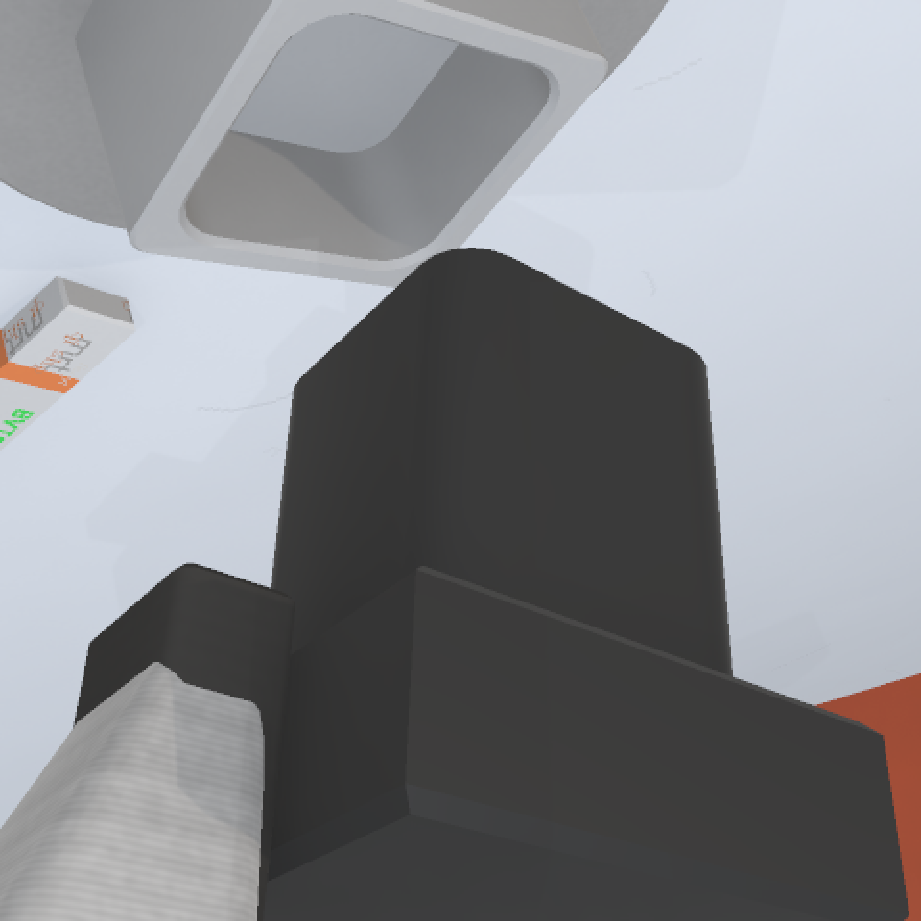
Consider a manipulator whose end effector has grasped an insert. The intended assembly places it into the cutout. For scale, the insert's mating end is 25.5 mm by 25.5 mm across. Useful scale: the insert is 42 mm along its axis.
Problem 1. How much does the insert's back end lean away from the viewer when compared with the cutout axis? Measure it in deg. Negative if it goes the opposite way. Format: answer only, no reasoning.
-10

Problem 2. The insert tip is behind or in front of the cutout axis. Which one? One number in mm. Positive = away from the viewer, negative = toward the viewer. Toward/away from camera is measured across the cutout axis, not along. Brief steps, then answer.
Tip at [496, 387], cutout at [371, 158]
Gap along the axis ≈ 24.3 mm
Pushed straight in, it lands at [404, 152]
Its miss has a component of 6.6 px away from the viewer
Scale that way ≈ 7.52 px/mm
Offset = 6.6 / 7.52 = 0.9 mm
Final answer: +0.9

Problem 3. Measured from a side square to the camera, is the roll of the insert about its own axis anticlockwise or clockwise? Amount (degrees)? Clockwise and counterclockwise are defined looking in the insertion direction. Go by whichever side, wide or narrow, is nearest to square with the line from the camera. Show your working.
Across its tip, its midline runs from [356, 324] to [621, 443]
Square to the camera, that would run from [332, 384] to [661, 390]
So it's rolled about 36° clockwise
Final answer: 36° clockwise

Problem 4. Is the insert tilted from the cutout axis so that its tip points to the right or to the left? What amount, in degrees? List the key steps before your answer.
Tip at [496, 387]
30 mm back along its center line: [490, 756]
If it were straight, that would be at [639, 747]
The difference has a component of 139.6 px to the left
At about 14.91 px/mm, that's 139.6 / 14.91 = 9.4 mm
Its back end leans asin(9.4 / 30) = 18° that way, so its tip points to the right
Final answer: 18° right

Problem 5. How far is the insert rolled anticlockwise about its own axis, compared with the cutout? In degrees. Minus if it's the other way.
-1
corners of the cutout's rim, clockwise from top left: [314, 7], [573, 81], [414, 271], [168, 235]
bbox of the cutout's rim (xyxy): [168, 7, 573, 271]
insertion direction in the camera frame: [-0.33, -0.84, 0.43]
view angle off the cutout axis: 52°
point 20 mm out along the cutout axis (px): [444, 350]
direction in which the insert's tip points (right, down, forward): [0.01, -0.84, 0.55]
